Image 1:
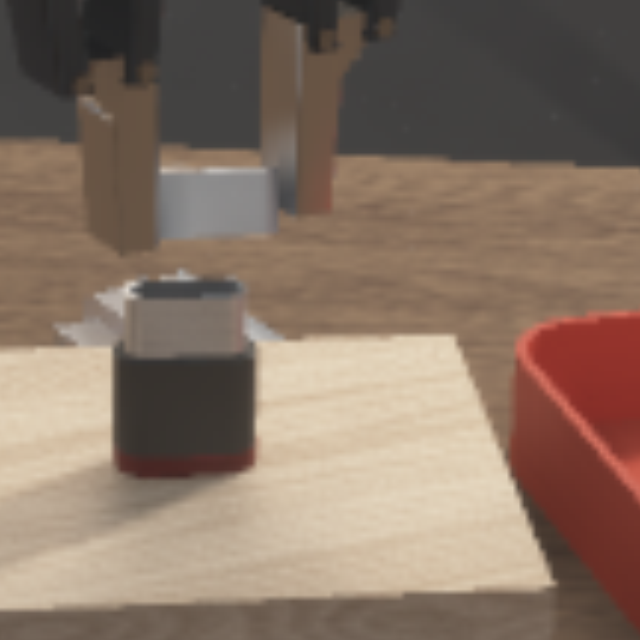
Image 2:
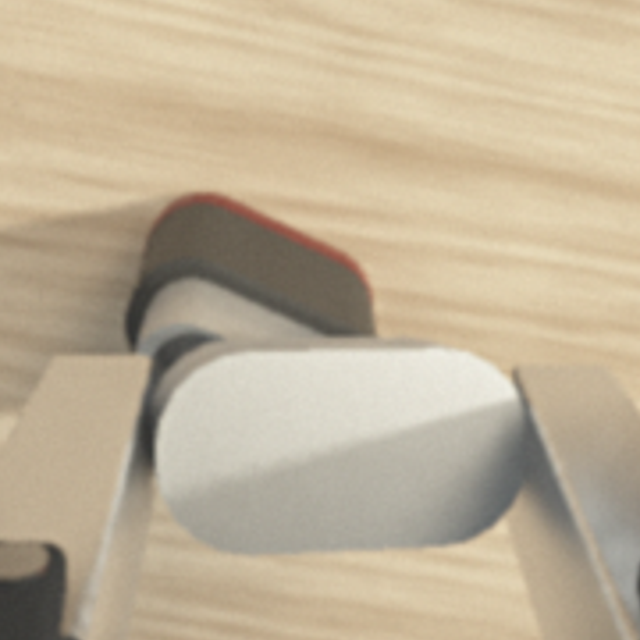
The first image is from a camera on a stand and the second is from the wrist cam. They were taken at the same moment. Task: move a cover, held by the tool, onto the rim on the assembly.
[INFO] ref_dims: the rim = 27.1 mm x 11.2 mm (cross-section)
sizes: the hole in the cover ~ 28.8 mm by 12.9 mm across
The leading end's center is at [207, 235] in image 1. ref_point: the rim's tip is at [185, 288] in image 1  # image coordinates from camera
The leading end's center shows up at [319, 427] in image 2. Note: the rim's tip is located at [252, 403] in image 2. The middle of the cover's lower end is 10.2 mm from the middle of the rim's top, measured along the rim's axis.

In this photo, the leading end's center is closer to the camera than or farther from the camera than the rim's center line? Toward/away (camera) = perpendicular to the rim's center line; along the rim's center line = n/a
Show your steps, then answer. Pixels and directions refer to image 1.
Image 1: leading end at [207, 235], rim at [185, 288]
Image 2: leading end at [319, 427], rim at [252, 403]
Let g be the gap along the axis, d the offset away from image 1's camera, and s the offset to the right in image 1
s ≈ 4.7 mm
In image 1 it looks 11.5 mm out along the axis: 0.92 g + 0.4 d = 11.5
In image 2 it looks 2.0 mm out along the axis: 0.42 g - 0.8 d + 0.43 s = 2.0
Solving: g = 10.2 mm, d = 5.4 mm
So: Farther
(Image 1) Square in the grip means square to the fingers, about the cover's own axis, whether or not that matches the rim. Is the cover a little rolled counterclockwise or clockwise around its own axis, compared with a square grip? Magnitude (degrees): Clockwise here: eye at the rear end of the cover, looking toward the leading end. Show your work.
Across its leading end, its midline runs from [140, 239] to [272, 232]
Square in the fingers, that would run from [139, 239] to [273, 232]
So it's rolled about 1° counterclockwise
So: Counterclockwise, 1°
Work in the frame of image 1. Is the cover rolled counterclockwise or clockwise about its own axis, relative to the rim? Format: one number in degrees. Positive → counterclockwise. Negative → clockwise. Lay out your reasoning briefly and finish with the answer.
Across its leading end, its midline runs from [140, 239] to [272, 232]
Matched to the rim, that would run from [130, 238] to [283, 233]
So it's rolled about 25° counterclockwise
So: +25
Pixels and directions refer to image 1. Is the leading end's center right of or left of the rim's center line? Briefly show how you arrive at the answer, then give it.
Leading end at [207, 235], rim at [185, 288]
Gap along the axis ≈ 10.2 mm
Pushed straight on, it lands at [206, 279]
Its miss has a component of 21.4 px right
Scale that way ≈ 4.55 px/mm
Offset = 21.4 / 4.55 = 4.7 mm
So: Right
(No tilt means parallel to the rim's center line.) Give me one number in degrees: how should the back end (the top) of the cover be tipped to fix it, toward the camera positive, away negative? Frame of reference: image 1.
+19°
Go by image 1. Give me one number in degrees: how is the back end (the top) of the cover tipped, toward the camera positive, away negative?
-19°
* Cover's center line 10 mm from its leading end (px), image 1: [206, 189]
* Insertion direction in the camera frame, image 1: [-0.01, 0.91, 0.40]
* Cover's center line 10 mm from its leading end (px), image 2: [338, 443]
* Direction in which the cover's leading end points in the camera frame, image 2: [-0.18, -0.01, 0.98]
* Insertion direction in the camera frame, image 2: [-0.03, -0.32, 0.95]
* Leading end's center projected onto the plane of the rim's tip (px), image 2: [316, 385]
